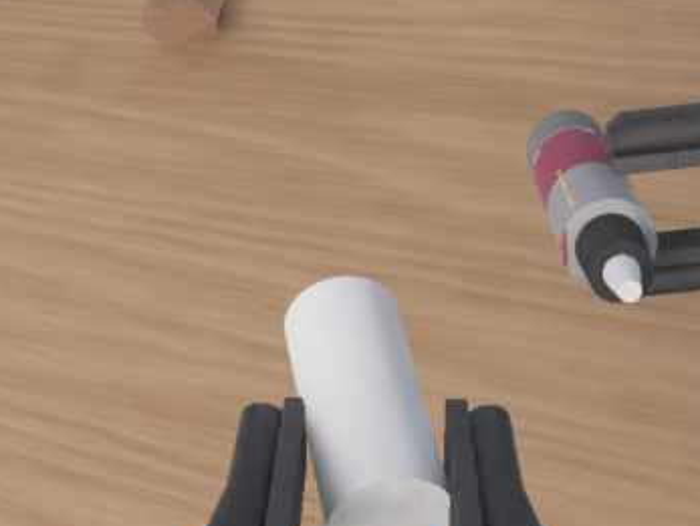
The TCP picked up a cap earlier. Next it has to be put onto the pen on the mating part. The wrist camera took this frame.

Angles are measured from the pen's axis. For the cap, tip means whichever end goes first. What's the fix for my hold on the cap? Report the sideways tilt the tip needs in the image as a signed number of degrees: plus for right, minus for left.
6.3°
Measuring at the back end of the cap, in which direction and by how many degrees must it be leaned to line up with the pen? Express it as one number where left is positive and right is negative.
+6.3°
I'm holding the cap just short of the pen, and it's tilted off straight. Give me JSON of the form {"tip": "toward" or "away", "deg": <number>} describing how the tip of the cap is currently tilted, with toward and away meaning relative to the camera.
{"tip": "toward", "deg": 22.4}
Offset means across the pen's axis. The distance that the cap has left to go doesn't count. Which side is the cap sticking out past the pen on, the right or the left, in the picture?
left
